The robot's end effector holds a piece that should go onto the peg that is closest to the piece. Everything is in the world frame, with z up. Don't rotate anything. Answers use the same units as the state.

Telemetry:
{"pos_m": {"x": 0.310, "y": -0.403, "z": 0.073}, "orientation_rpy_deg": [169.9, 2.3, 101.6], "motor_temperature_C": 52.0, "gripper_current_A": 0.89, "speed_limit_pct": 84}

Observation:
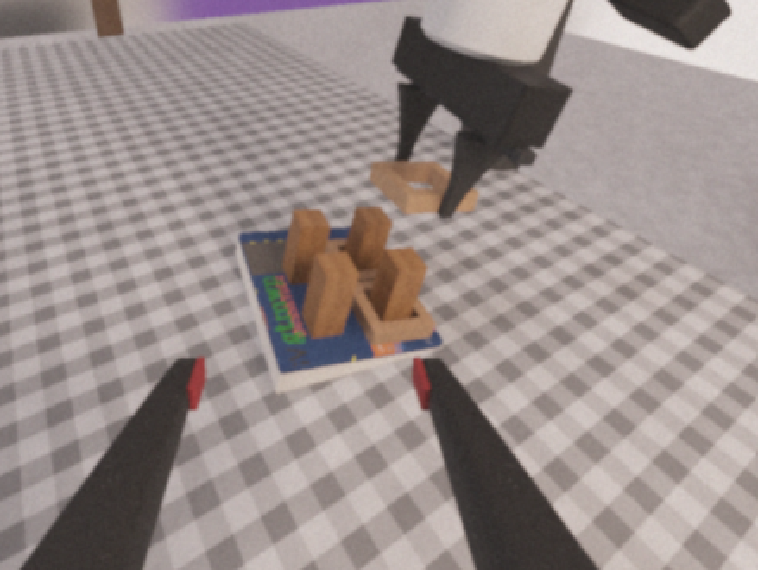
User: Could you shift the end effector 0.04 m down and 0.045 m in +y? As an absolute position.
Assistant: {"x": 0.310, "y": -0.358, "z": 0.033}
